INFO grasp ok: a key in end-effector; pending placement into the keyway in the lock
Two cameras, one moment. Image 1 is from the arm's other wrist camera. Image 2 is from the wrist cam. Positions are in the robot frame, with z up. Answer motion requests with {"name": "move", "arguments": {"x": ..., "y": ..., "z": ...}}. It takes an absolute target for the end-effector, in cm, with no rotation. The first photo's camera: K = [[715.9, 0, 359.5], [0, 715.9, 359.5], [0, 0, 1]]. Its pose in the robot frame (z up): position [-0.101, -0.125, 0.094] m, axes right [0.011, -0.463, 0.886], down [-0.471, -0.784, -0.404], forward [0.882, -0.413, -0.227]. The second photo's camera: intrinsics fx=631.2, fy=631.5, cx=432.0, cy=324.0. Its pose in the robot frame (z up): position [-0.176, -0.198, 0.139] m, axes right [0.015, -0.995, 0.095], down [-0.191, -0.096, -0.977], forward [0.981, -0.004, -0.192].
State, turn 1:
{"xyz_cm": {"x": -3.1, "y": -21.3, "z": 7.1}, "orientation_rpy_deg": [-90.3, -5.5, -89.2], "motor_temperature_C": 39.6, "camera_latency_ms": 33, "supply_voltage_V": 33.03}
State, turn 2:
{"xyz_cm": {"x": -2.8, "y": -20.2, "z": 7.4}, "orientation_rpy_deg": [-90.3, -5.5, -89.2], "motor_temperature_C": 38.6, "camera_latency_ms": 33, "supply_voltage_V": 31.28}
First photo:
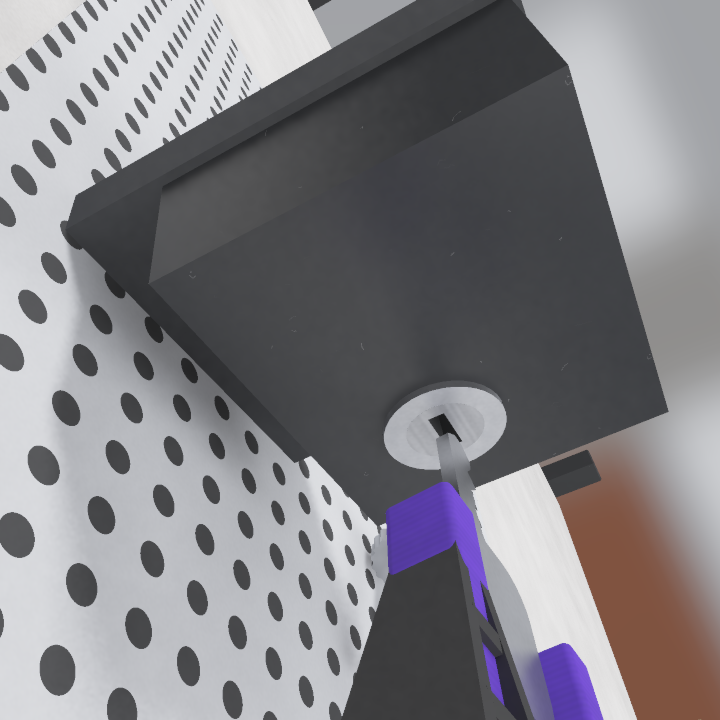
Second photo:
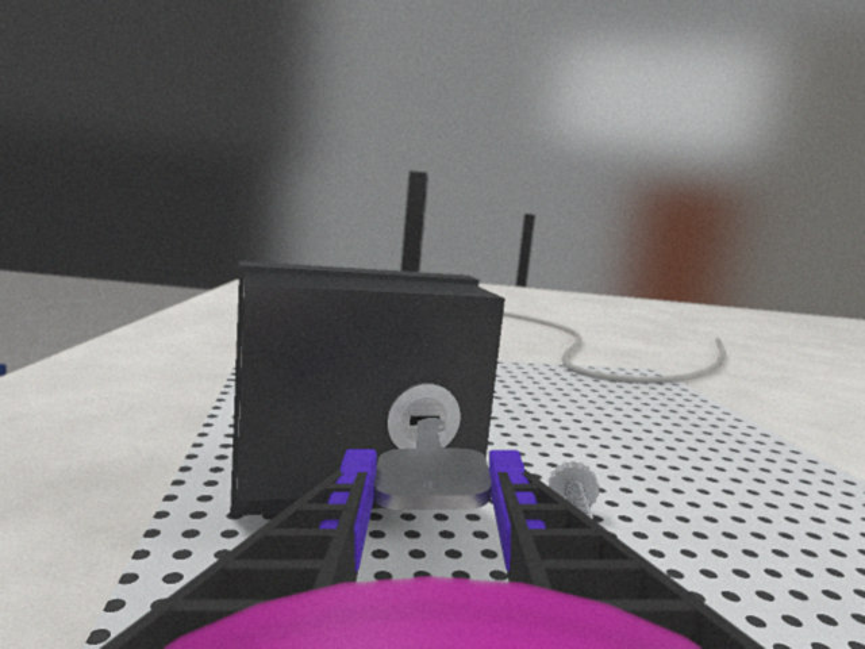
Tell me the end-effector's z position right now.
7.4
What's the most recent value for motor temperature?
38.6 C
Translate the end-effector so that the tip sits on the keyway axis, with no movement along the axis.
{"name": "move", "arguments": {"x": -2.9, "y": -20.0, "z": 7.4}}
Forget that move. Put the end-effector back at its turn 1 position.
{"name": "move", "arguments": {"x": -3.1, "y": -21.3, "z": 7.1}}
